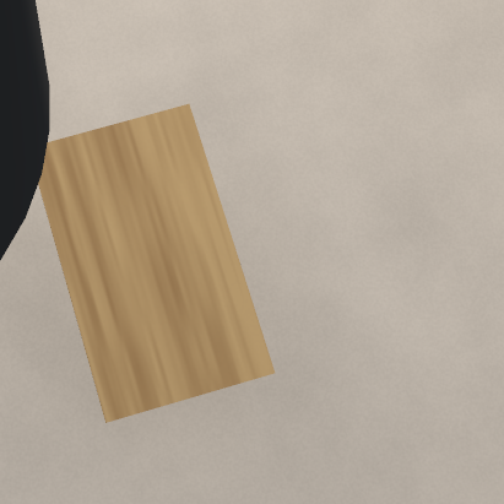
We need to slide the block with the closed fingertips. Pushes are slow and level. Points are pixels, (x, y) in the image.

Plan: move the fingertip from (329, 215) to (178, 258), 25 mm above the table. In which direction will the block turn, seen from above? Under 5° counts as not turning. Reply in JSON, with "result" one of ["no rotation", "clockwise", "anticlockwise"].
{"result": "no rotation"}
